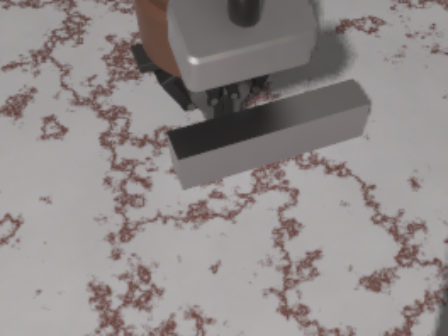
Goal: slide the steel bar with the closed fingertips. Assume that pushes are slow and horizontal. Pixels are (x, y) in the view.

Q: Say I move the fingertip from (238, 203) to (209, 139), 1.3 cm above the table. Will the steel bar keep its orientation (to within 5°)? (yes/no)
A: no
